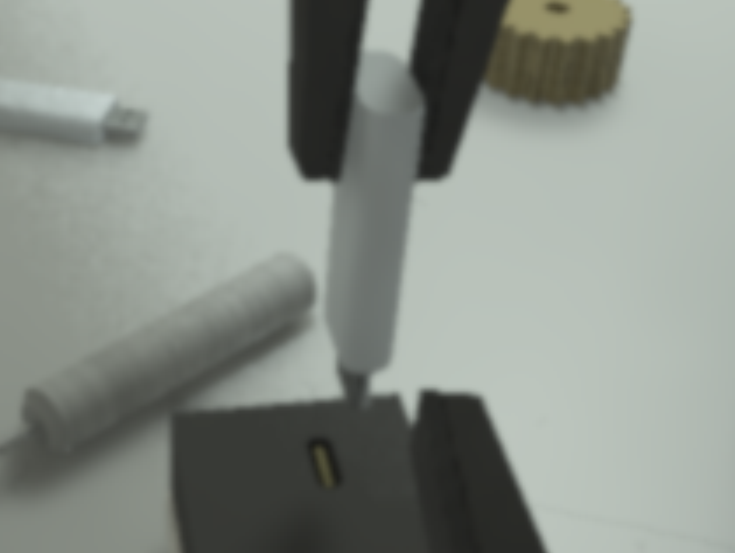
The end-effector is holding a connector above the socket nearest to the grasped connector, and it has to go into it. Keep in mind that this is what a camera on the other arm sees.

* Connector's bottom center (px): [351, 387]
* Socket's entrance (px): [324, 461]
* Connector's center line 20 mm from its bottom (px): [366, 242]
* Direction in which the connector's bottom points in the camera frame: [0.01, 0.75, 0.66]
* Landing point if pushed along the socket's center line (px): [344, 460]
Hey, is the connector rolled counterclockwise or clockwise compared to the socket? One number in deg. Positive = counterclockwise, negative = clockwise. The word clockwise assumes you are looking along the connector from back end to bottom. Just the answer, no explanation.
1
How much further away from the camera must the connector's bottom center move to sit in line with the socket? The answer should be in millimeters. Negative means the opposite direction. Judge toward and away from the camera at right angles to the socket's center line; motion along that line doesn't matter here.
-0.5
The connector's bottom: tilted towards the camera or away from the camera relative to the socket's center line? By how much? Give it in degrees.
0°
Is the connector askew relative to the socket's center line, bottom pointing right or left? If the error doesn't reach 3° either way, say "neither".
neither
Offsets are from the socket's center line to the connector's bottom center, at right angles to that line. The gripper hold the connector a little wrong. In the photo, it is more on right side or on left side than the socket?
Right side
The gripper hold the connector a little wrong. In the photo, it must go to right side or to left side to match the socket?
Left side
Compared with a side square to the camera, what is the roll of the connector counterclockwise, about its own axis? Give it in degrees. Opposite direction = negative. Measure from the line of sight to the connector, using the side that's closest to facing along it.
17
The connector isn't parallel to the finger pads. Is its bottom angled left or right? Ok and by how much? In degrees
5° right
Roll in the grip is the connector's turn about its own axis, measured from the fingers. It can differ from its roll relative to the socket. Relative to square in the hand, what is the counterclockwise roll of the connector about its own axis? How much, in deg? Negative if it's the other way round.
1
